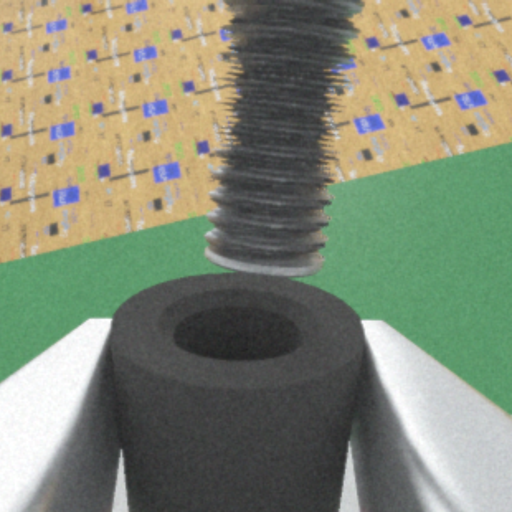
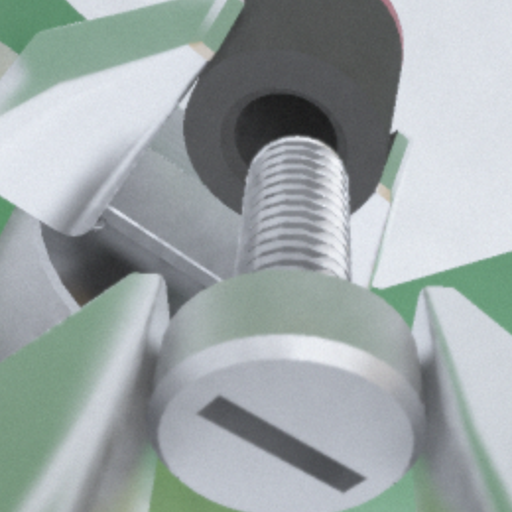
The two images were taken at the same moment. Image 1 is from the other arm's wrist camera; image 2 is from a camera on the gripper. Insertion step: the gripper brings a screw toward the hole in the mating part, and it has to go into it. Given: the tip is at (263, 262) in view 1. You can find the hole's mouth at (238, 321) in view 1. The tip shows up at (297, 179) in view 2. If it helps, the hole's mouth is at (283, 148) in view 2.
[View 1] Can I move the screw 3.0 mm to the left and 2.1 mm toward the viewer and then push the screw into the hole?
Not yet. Swing the screw's rear end 4 deg to the left and 9 deg toward the viewer, pivoting on its tip. Then make that move, and slide it straight in.
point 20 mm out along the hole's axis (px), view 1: (241, 165)
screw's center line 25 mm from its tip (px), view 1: (289, 44)
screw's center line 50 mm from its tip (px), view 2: (286, 427)
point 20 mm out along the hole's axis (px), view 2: (257, 226)
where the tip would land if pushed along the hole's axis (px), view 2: (305, 152)
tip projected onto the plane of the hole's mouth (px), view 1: (260, 315)
